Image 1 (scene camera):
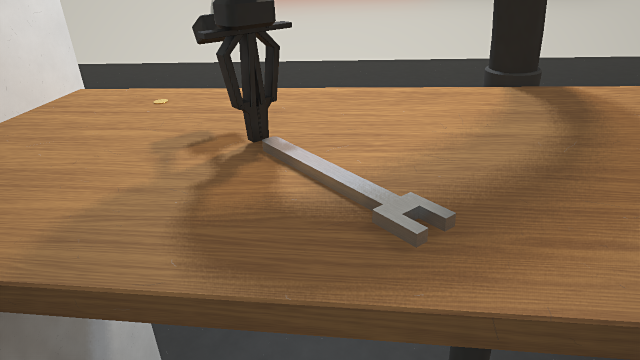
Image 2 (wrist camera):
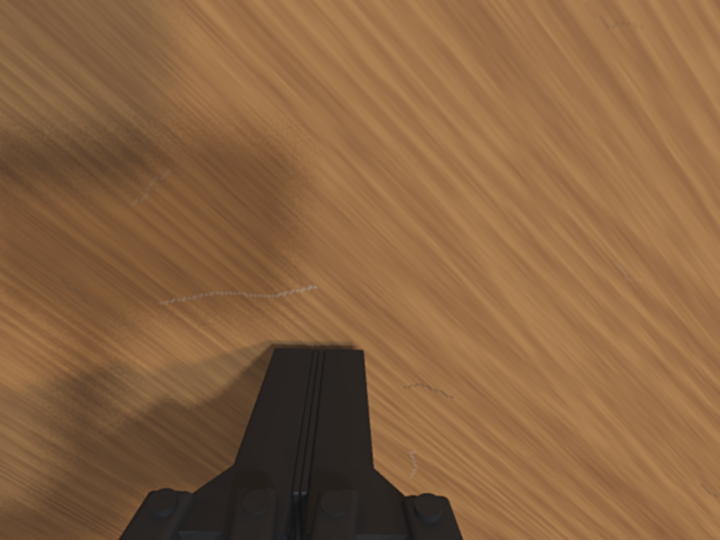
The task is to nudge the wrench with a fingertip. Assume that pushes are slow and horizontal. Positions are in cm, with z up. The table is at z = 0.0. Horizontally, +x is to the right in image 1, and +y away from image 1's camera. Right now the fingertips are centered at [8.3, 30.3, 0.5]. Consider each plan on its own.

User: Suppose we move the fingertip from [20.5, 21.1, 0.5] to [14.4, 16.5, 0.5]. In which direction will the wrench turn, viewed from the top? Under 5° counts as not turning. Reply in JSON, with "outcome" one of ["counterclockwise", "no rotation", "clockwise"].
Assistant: {"outcome": "counterclockwise"}

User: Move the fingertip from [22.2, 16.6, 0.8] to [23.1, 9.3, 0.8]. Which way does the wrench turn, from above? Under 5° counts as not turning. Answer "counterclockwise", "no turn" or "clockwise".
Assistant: clockwise

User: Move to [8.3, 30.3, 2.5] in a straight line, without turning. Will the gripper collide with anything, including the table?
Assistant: No

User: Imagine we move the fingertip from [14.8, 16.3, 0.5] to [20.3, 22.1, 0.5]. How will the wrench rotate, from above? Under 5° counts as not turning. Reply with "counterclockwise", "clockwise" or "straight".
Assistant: clockwise

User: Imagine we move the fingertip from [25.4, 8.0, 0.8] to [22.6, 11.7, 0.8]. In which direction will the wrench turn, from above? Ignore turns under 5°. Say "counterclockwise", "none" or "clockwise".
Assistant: none

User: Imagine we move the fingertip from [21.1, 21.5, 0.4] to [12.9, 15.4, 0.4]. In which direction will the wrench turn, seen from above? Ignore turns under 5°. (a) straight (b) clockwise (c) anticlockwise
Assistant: c
